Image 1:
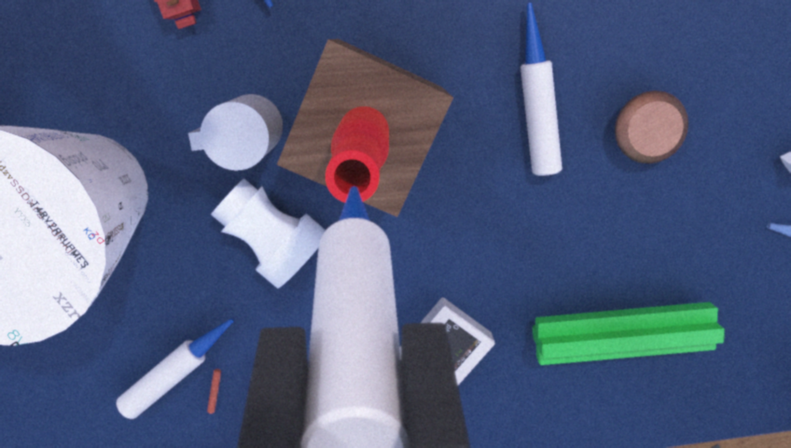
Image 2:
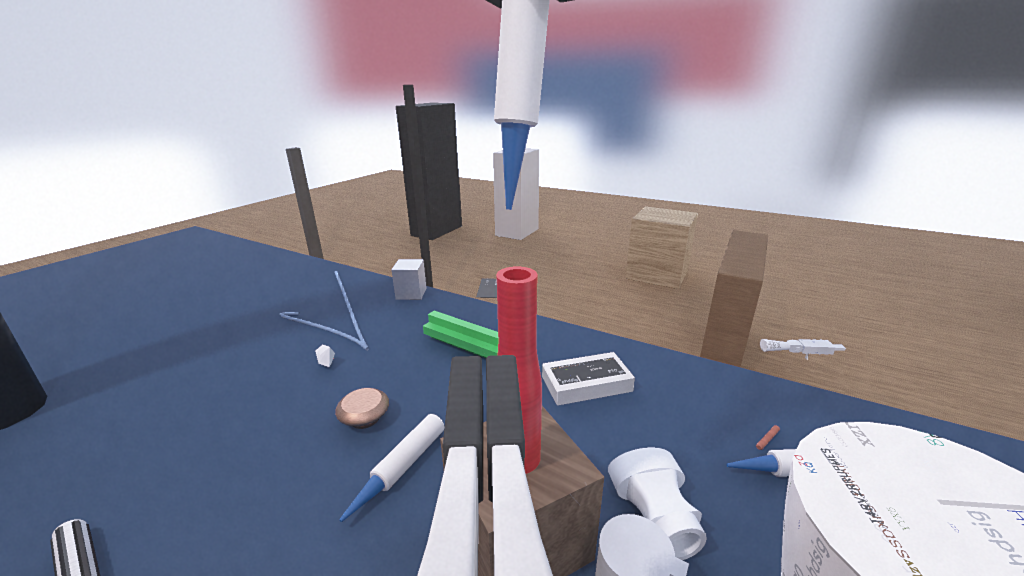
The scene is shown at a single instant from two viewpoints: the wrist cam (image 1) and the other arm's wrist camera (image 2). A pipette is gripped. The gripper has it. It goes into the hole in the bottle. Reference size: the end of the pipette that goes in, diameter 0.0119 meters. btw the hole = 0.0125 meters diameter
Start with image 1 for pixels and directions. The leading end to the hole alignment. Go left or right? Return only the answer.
Left
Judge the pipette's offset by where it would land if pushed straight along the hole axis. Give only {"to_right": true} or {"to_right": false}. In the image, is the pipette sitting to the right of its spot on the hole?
{"to_right": true}
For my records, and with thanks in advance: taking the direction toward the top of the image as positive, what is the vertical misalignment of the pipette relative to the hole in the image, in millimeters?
+2 mm
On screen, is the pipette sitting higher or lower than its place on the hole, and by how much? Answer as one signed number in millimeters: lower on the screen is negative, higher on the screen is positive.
+2 mm
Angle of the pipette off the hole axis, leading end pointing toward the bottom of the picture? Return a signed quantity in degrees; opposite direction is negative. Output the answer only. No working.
-12
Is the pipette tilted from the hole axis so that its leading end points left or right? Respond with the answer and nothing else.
Left
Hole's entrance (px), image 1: [352, 177]
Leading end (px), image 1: [354, 190]
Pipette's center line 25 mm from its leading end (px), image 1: [354, 231]
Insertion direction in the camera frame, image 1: [-0.01, -0.28, 0.96]
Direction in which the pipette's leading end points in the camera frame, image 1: [-0.06, -0.47, 0.88]
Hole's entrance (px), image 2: [516, 274]
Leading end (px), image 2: [508, 209]
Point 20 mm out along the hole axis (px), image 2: [516, 231]
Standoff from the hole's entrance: 30 mm
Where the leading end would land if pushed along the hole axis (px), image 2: [509, 275]
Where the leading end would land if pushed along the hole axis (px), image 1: [358, 170]
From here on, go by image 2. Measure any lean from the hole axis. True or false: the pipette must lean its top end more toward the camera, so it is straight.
True
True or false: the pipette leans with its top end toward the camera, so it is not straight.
False
